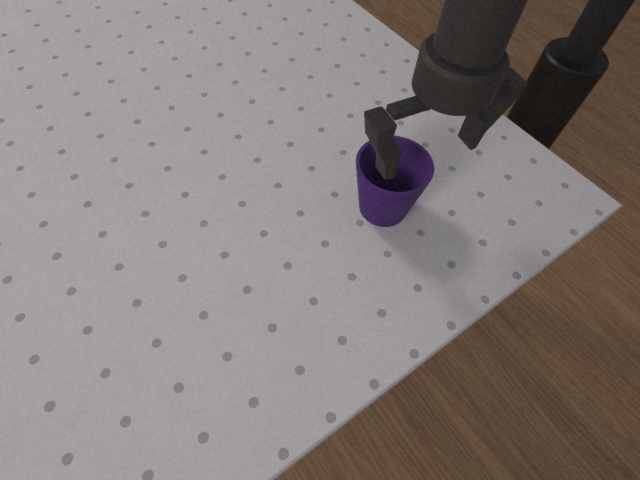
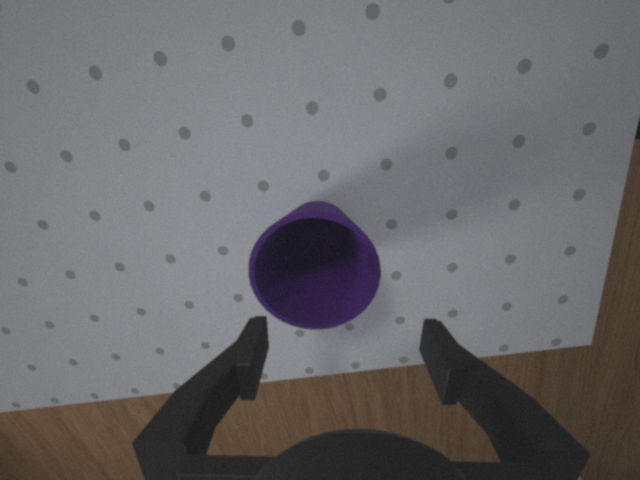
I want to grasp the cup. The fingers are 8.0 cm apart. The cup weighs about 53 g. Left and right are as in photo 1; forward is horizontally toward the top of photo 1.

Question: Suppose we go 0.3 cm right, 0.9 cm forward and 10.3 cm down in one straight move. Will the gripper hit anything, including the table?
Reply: Yes.
